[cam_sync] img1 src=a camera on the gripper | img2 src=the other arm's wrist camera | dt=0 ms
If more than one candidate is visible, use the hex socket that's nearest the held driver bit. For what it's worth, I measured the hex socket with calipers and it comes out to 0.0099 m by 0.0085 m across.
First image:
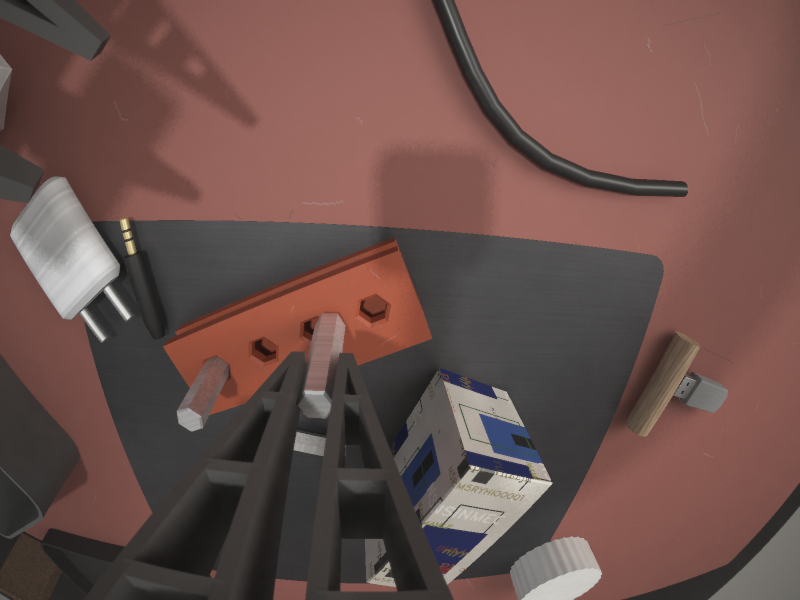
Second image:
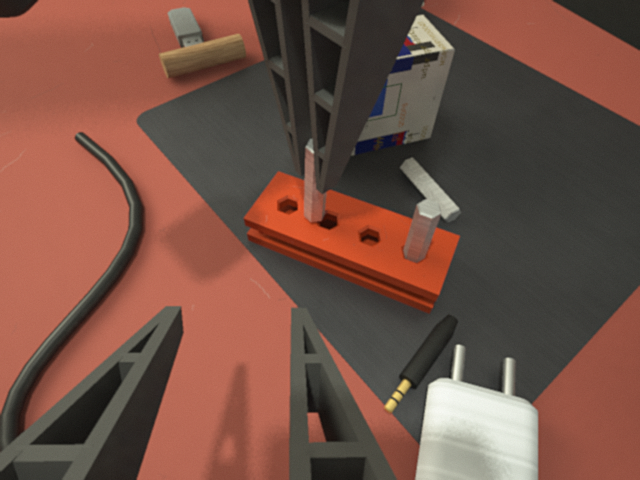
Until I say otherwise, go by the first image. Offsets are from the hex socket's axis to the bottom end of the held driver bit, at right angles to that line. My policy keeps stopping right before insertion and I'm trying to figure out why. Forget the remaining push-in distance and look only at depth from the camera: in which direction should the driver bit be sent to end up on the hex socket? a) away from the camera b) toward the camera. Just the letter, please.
a
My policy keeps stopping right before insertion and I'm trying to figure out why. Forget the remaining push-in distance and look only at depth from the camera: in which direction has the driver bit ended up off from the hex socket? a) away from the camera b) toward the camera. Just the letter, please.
b
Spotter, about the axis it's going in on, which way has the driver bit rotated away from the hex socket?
Clockwise
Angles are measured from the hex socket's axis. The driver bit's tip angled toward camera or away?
toward
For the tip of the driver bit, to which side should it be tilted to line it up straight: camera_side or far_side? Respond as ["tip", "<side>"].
["tip", "far_side"]
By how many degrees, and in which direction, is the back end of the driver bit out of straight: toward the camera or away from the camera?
2°, away from the camera
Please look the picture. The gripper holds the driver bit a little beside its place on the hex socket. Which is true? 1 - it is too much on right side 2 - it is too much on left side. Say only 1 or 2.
1
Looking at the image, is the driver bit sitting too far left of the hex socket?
No
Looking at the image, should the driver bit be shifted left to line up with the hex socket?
Yes
